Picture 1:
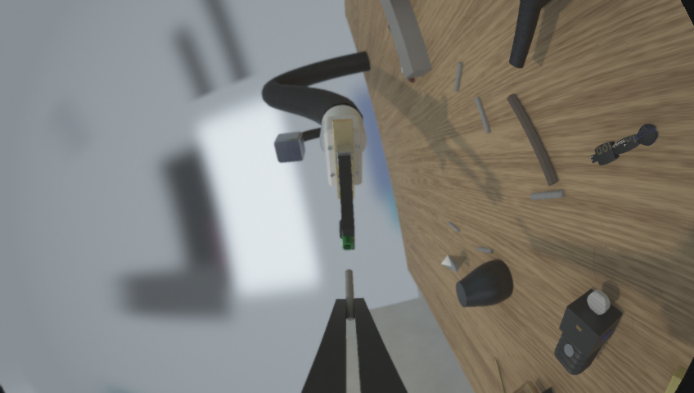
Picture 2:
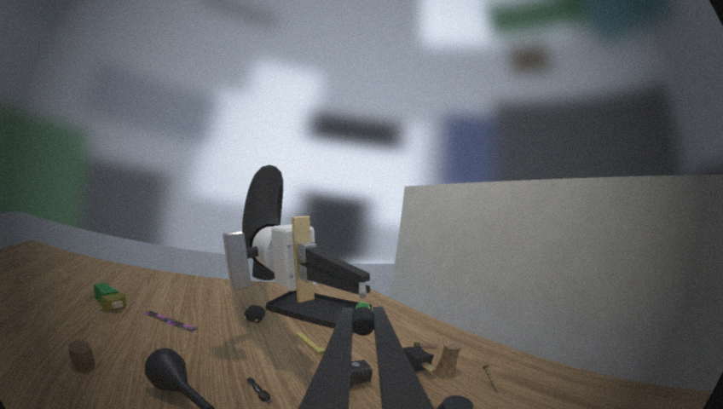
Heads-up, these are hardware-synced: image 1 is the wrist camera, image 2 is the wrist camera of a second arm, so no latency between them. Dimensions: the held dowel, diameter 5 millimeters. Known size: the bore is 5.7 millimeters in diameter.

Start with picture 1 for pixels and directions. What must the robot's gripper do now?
It's lined up and straight, so slide it straight in.
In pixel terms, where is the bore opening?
(347,246)
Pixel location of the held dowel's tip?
(348,270)
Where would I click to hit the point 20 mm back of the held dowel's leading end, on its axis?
(349,297)
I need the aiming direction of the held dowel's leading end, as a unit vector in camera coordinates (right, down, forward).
[-0.01, -0.62, 0.79]
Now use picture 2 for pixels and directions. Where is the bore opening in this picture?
(362,307)
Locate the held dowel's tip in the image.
(362,295)
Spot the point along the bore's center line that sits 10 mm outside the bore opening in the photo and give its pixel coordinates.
(362,301)
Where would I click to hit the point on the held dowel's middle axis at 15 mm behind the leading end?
(362,288)
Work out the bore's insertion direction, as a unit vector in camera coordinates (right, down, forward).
[-0.02, 0.00, -1.00]
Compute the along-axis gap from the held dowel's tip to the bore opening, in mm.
20.2
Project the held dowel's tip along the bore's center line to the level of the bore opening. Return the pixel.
(362,307)
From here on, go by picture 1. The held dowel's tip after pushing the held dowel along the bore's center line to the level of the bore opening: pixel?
(347,246)
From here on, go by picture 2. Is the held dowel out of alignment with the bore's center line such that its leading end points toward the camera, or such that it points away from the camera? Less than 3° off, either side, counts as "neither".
neither
